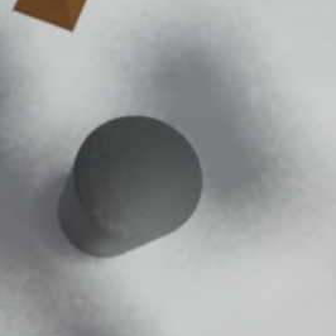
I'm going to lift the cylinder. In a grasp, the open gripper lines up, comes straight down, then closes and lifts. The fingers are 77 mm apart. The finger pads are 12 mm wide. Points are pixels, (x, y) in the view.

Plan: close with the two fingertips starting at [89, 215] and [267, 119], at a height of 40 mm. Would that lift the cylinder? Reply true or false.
false
